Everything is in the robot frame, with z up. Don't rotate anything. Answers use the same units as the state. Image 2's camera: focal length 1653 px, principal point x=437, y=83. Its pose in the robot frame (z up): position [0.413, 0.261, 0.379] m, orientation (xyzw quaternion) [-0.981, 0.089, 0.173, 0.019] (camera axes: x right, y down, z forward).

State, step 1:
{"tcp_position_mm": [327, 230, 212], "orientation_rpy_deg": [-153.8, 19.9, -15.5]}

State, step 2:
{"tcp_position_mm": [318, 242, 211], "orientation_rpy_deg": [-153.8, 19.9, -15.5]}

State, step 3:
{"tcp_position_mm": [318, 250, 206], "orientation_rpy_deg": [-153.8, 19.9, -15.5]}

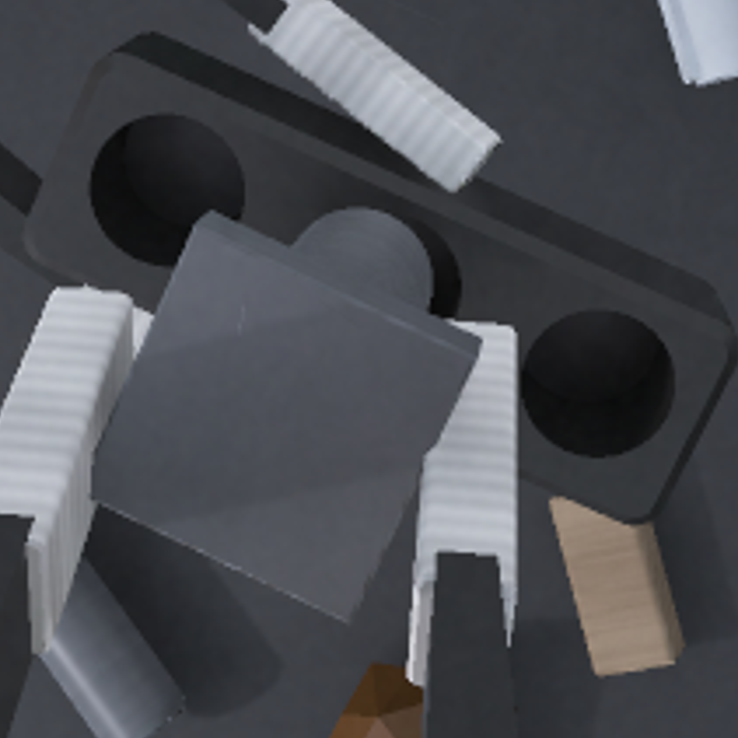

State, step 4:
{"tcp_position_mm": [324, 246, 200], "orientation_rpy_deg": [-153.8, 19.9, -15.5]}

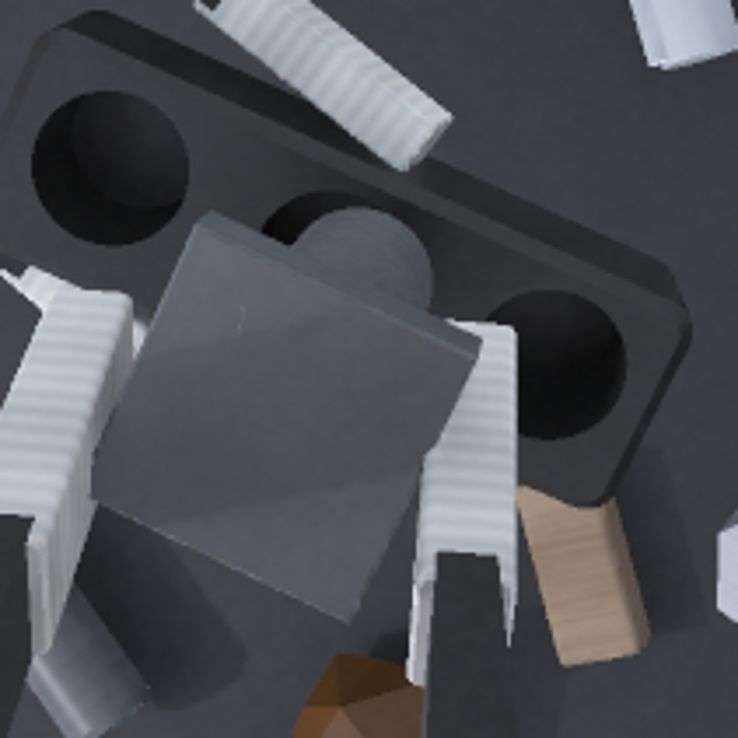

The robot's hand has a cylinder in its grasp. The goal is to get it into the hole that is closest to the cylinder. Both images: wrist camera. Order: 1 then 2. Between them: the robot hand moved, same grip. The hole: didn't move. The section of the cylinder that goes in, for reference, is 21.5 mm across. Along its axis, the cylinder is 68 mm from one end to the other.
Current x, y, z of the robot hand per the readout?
[324, 246, 200]

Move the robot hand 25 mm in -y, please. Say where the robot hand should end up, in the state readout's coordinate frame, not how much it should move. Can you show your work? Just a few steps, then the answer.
Now at [324, 246, 200]
Move by [0, -25, 0]
x: 324 + 0 = 324
y: 246 - 25 = 221
z: 200 + 0 = 200
So: [324, 221, 200]

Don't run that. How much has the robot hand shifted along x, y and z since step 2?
[6, 4, -11]
